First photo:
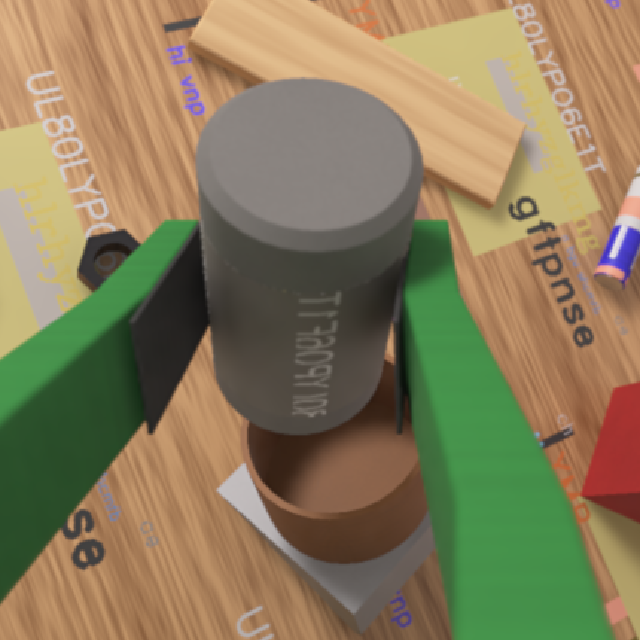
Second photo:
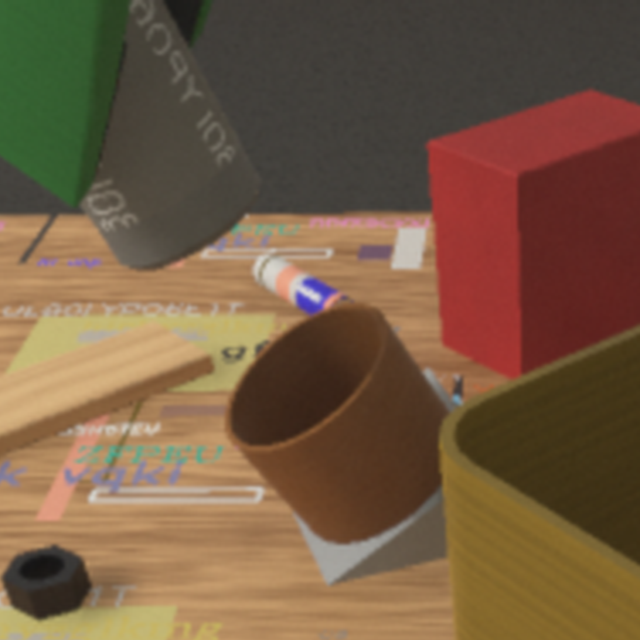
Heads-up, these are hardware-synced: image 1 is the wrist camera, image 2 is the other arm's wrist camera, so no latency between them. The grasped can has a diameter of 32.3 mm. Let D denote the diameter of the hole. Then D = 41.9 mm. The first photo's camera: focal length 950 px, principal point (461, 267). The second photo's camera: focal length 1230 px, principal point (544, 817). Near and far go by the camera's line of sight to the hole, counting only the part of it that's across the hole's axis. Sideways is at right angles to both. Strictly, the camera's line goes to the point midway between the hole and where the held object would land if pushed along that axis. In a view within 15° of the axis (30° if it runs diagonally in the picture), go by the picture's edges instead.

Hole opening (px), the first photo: (336, 426)
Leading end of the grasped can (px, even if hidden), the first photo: (298, 362)
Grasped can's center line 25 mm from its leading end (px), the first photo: (303, 294)
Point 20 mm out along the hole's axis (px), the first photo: (326, 387)
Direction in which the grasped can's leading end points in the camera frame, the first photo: [-0.17, 0.56, 0.81]
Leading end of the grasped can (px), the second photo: (194, 229)
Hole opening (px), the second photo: (303, 375)
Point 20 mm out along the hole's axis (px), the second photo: (248, 305)
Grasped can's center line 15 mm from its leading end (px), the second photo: (149, 154)
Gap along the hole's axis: 40.9 mm
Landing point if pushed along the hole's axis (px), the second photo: (315, 382)
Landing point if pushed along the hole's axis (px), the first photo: (323, 447)
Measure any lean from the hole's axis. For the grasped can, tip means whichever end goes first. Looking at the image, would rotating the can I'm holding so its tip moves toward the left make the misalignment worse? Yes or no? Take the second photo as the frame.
Yes
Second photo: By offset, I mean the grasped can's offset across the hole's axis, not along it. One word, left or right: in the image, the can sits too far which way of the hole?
right
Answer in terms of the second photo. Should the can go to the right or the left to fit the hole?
It should go to the left.
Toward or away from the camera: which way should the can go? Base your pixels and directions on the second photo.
Away from the camera
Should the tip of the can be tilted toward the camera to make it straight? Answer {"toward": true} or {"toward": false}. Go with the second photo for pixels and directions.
{"toward": false}
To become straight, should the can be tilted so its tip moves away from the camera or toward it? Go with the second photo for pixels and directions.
It should be tilted so its tip moves away from the camera.
